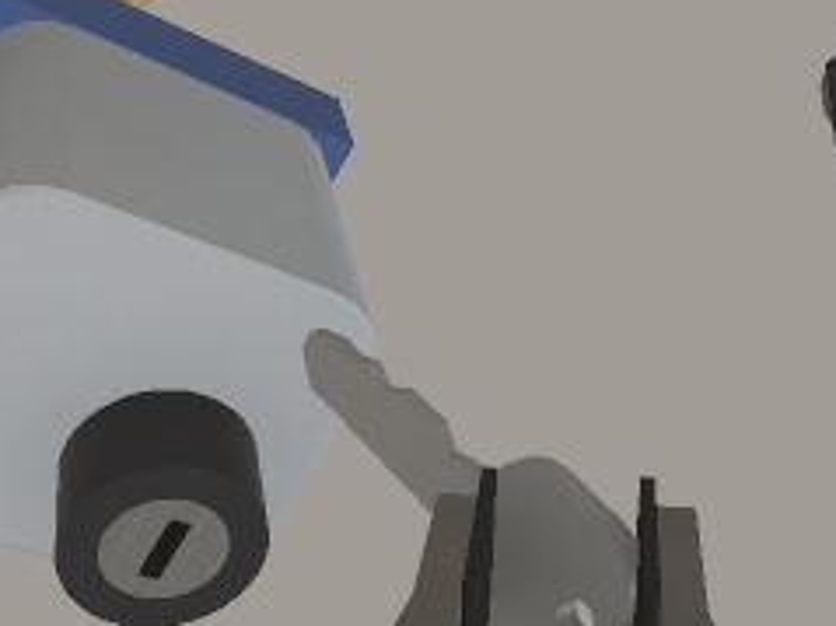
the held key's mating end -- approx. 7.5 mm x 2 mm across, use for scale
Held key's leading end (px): (313, 338)
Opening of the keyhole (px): (164, 549)
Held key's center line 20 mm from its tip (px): (440, 468)
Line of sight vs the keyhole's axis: 41°
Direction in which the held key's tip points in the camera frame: [-0.70, -0.57, 0.44]
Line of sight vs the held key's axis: 60°
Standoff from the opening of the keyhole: 1.3 mm
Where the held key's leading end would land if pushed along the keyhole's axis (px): (311, 331)
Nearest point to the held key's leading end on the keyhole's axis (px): (164, 557)

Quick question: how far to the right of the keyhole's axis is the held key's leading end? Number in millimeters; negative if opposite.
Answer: 17.6

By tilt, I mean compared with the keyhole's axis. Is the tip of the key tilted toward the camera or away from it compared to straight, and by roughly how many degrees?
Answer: Toward the camera, 19°

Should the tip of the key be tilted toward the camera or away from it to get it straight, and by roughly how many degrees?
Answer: Away from the camera, 19°

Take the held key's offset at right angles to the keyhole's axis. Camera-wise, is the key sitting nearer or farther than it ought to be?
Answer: nearer

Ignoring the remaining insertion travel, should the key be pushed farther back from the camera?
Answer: Yes.

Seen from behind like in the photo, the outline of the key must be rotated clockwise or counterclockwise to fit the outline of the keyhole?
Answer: clockwise

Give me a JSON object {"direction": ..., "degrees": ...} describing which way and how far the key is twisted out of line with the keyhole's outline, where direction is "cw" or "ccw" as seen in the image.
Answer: {"direction": "ccw", "degrees": 8}

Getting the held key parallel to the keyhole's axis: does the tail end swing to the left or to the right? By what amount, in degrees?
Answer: 29° left

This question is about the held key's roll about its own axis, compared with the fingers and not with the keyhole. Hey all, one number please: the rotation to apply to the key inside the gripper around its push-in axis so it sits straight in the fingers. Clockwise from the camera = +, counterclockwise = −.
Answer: -34°

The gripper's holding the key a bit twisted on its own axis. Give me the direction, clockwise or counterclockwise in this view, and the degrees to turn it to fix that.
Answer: Counterclockwise, 34°
